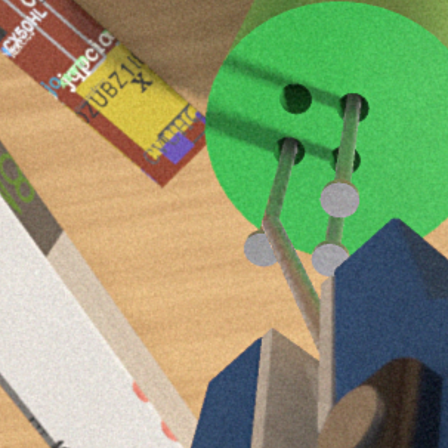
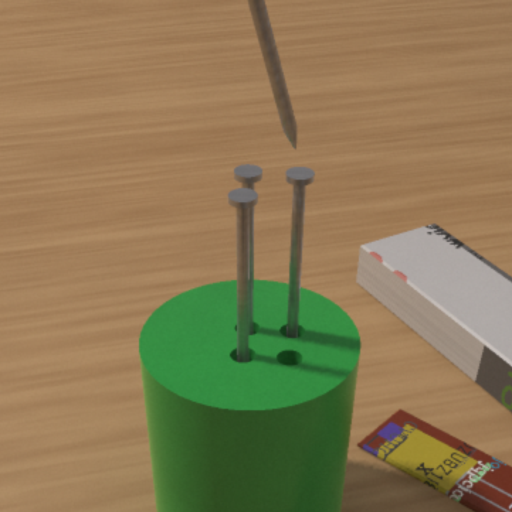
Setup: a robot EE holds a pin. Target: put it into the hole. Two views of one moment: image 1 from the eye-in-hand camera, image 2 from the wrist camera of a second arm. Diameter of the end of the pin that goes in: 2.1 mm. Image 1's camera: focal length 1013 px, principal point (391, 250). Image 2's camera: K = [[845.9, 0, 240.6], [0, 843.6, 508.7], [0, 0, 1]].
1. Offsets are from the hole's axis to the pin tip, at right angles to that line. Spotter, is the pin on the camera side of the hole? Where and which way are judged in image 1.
Yes
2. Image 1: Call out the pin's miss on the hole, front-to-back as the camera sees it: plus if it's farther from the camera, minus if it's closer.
-1 mm
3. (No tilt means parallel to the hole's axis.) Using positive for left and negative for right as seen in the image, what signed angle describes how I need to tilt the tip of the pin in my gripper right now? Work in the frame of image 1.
-14°
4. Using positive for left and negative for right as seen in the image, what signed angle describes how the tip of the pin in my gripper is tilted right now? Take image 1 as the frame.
14°
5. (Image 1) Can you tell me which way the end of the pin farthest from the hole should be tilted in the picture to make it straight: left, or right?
Left
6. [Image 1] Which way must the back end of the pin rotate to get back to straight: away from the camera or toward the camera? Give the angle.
Away from the camera, 11°
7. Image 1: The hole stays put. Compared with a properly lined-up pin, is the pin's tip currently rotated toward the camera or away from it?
The tip is rotated 11° away from the camera.
